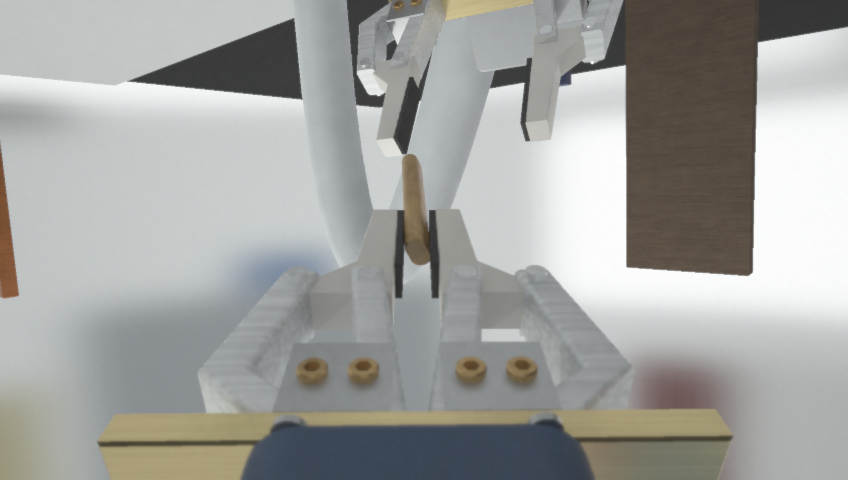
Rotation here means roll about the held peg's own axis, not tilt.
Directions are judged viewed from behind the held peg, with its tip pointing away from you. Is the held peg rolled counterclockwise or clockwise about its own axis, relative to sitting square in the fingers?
counterclockwise
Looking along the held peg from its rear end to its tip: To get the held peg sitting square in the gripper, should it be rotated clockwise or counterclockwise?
clockwise
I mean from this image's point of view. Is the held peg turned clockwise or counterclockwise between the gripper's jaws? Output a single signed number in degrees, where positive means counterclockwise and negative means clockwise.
23
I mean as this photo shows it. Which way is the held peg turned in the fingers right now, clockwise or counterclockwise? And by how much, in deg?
counterclockwise, 23 degrees
